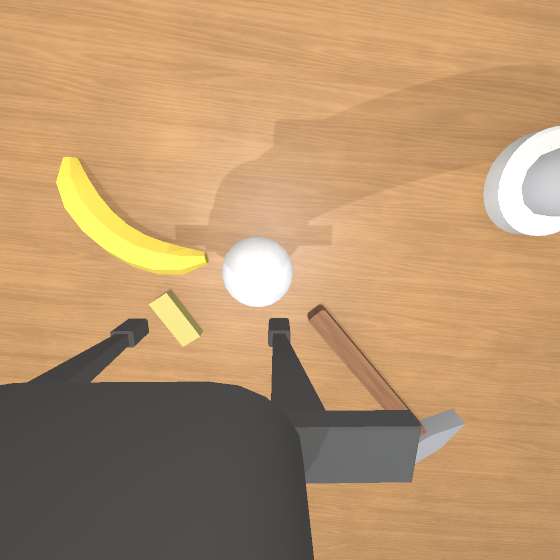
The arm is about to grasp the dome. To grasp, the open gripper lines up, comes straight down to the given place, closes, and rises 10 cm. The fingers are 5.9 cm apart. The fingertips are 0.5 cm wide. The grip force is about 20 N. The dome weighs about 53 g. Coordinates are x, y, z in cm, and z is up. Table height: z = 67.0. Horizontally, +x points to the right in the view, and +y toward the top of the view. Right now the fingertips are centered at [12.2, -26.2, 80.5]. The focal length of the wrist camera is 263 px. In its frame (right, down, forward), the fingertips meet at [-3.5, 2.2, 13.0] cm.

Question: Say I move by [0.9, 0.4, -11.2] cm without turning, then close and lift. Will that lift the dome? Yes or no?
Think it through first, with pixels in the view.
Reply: Open fingertips: [216, 269] and [281, 269]
Their height above the table: 2.3 cm
Way in: a finger hits the dome at [282, 273].
Answer: No

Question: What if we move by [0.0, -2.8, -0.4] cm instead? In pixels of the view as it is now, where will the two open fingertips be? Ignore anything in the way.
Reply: [159, 370] and [269, 370]

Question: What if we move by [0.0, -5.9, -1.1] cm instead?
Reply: [169, 410] and [270, 409]

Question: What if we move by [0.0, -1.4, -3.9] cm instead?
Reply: [179, 320] and [270, 320]

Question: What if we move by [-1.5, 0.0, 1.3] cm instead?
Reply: [100, 338] and [233, 337]

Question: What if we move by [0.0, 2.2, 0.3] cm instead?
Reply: [140, 283] and [268, 283]

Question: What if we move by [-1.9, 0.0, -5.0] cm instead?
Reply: [155, 294] and [242, 294]

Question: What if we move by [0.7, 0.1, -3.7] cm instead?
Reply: [188, 300] and [282, 300]

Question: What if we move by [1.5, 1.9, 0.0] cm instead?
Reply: [175, 287] and [300, 287]
